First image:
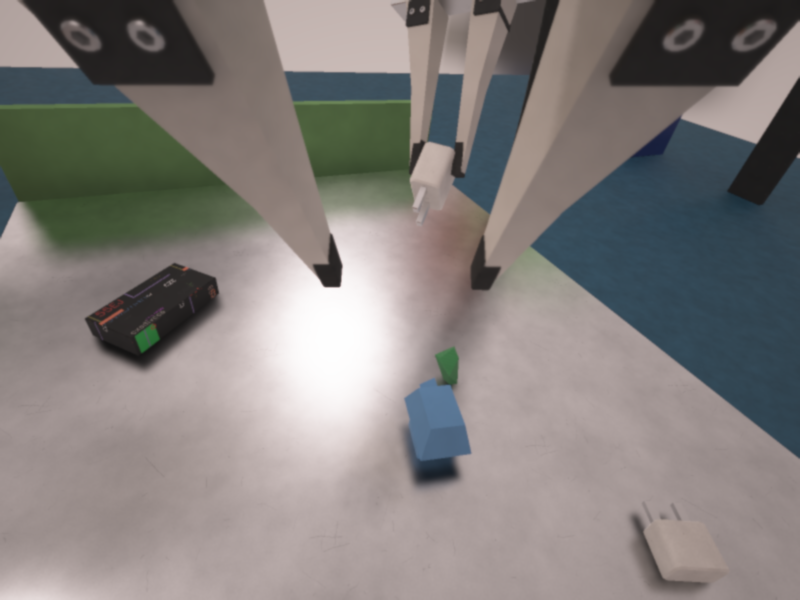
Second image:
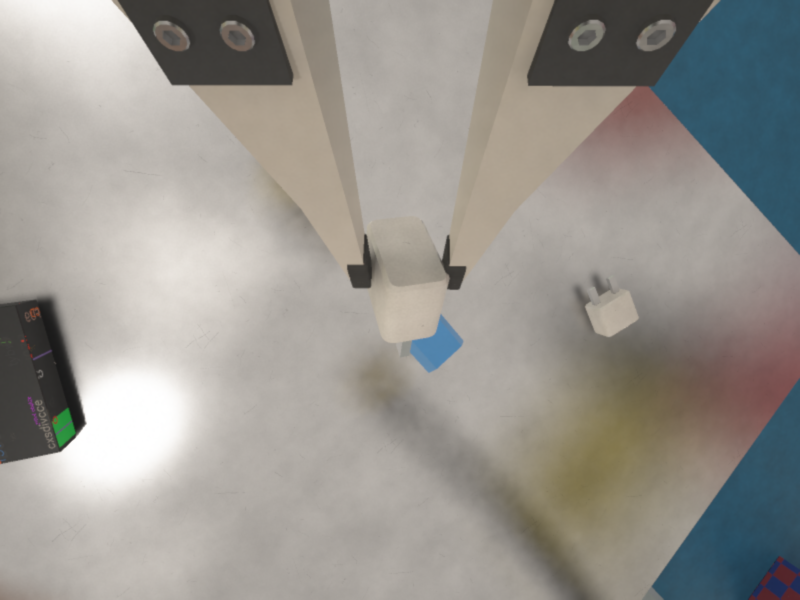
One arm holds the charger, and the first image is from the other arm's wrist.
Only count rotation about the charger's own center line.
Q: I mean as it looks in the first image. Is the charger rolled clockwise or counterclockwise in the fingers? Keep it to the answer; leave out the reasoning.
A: clockwise
